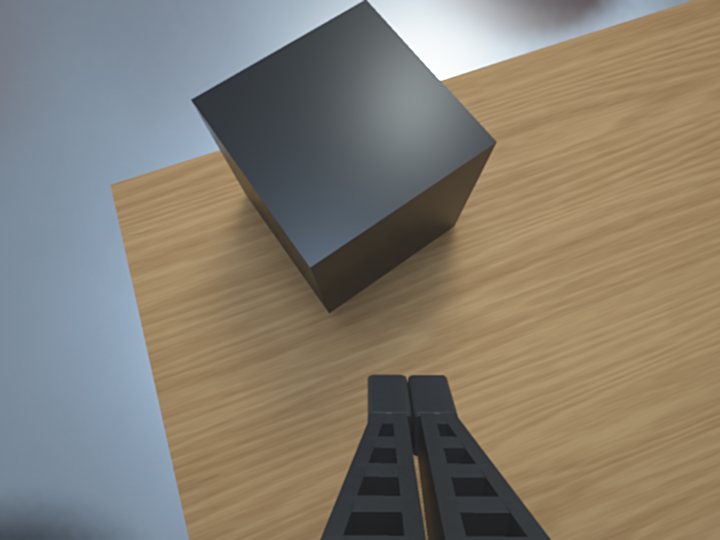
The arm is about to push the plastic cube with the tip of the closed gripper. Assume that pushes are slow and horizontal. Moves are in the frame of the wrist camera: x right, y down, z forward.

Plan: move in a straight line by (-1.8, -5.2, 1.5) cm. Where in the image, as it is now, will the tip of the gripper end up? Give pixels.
(338, 195)

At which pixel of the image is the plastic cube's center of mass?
(345, 174)

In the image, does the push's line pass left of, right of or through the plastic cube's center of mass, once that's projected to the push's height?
Left of it

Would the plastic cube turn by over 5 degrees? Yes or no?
Yes
